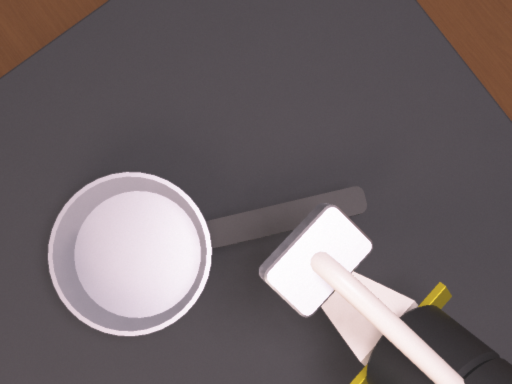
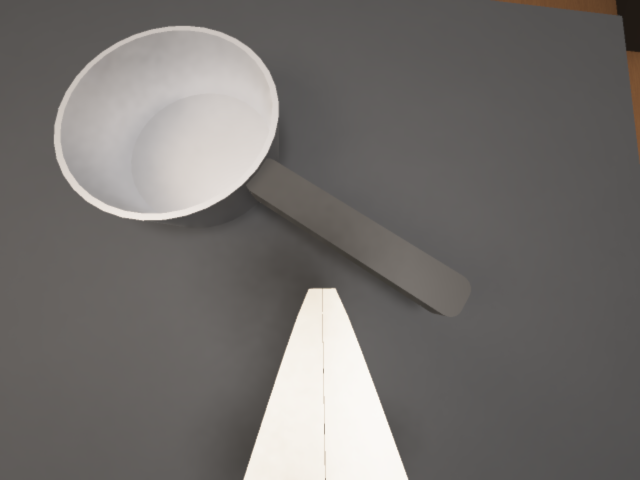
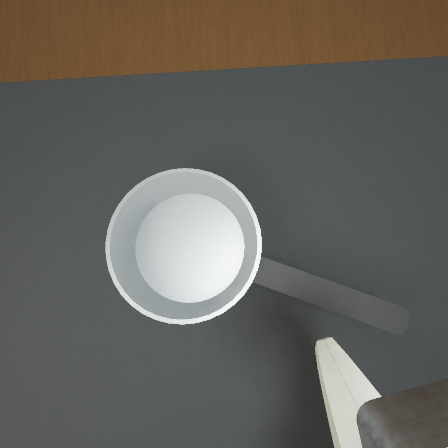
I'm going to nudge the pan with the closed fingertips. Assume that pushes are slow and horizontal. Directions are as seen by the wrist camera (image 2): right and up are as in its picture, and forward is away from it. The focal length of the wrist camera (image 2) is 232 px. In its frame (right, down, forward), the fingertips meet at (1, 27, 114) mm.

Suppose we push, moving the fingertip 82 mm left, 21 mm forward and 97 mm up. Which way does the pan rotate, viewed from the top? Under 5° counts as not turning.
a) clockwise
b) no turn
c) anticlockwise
b

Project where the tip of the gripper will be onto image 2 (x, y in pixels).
(180, 120)

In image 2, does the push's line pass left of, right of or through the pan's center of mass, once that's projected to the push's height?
Through it

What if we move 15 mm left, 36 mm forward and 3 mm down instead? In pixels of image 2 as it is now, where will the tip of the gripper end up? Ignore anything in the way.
(298, 287)

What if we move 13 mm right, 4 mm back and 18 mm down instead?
(349, 334)

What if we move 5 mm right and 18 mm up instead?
(332, 258)

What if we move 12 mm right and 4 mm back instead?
(348, 297)

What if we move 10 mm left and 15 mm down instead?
(301, 325)
